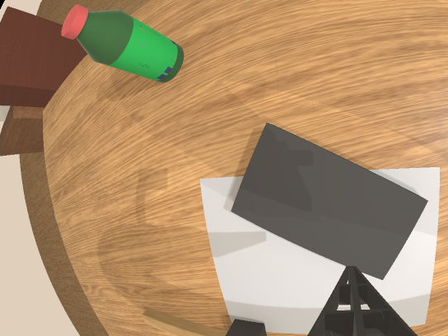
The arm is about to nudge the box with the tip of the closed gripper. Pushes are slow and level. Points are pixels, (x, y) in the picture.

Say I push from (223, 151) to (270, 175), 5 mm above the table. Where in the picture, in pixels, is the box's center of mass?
(328, 204)

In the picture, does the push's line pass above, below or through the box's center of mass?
Through it

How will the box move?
It slides along with almost no turn.
